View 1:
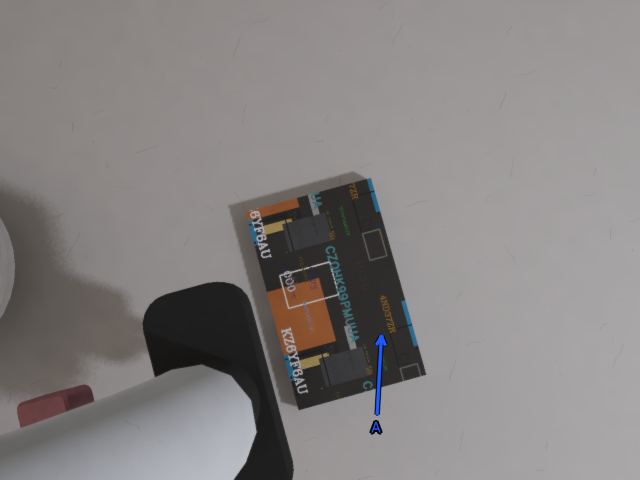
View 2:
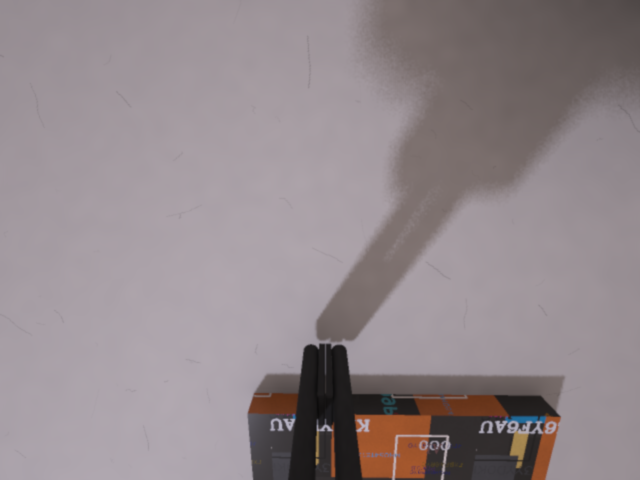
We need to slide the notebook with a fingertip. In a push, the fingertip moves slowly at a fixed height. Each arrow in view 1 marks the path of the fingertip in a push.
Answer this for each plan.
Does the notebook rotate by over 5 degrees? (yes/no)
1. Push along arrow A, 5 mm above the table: yes
